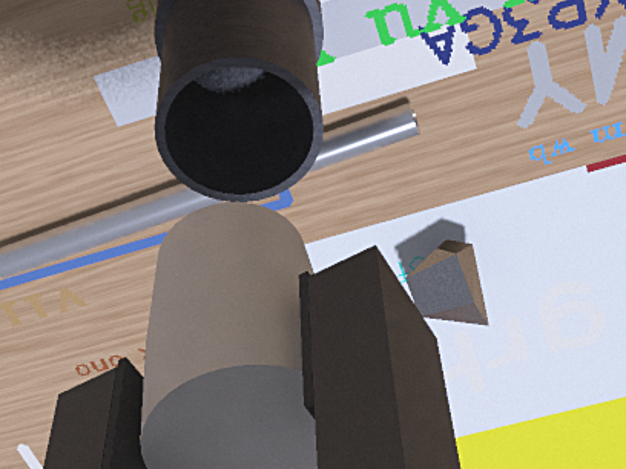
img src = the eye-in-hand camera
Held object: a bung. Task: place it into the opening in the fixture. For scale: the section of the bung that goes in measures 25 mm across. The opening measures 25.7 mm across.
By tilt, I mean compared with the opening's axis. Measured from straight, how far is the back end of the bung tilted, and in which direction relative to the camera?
2°, away from the camera
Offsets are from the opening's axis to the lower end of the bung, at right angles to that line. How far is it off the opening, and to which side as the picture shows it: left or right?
1.1 mm to the left
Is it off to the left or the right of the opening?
left
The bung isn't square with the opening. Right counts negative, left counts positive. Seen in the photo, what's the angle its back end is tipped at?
-4°
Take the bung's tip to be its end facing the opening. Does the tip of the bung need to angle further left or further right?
Further right
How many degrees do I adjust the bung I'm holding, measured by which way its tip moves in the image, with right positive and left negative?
4°
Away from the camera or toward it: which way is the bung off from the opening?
toward
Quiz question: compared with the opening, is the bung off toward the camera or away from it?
Toward it
